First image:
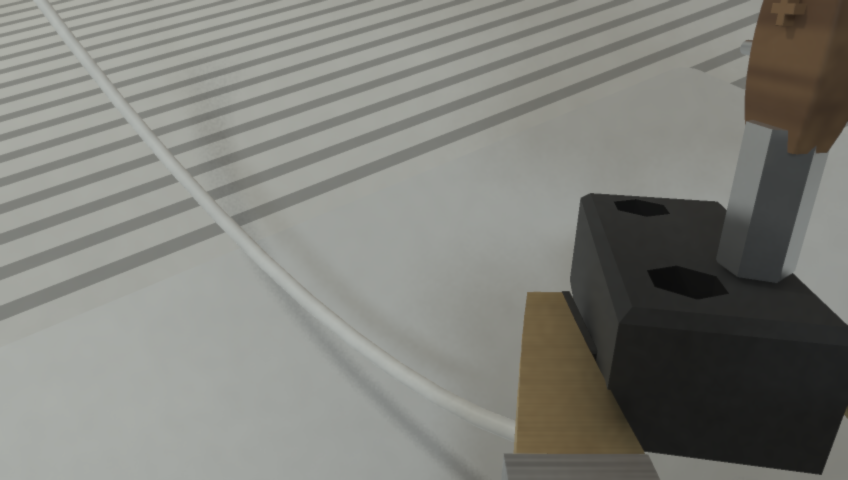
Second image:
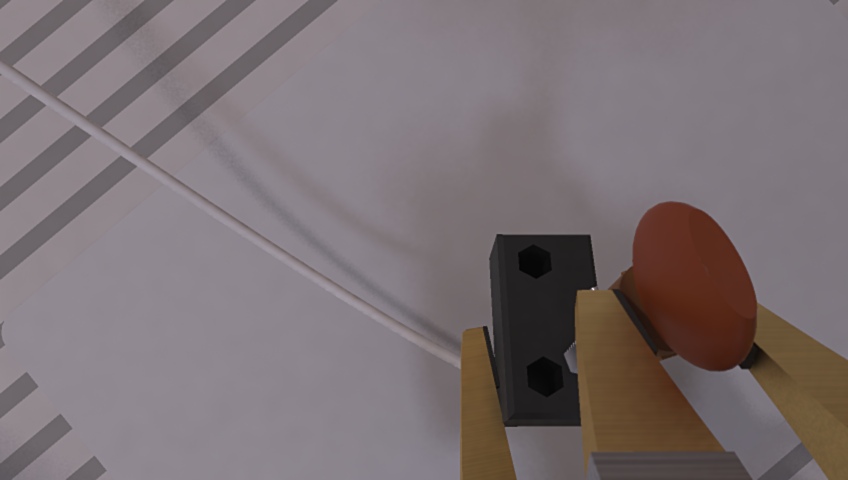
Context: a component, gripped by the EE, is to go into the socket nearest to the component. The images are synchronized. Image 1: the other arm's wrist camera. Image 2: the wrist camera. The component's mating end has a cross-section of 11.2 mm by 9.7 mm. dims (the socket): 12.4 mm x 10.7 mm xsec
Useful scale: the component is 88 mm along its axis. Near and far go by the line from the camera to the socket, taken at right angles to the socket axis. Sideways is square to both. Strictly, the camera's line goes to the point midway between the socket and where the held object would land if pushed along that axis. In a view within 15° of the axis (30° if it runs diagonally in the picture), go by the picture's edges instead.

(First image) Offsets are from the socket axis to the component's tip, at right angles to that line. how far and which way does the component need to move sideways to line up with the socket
8.8 mm left

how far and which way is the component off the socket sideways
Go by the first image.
8.8 mm right

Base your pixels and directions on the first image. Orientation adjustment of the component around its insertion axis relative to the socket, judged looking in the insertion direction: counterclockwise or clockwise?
clockwise

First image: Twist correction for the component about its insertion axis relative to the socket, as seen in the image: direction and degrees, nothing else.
clockwise 17°

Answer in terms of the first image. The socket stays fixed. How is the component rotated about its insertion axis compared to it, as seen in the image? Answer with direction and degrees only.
counterclockwise 17 degrees

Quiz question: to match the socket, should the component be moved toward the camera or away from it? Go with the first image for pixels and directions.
Toward it

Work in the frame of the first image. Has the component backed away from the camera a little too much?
Yes

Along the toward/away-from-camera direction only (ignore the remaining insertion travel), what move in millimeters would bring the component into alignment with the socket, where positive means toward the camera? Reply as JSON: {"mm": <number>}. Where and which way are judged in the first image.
{"mm": 8.9}

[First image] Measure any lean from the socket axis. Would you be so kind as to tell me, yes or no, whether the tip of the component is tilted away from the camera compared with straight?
Yes

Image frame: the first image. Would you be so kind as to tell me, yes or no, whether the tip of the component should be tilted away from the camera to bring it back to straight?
No
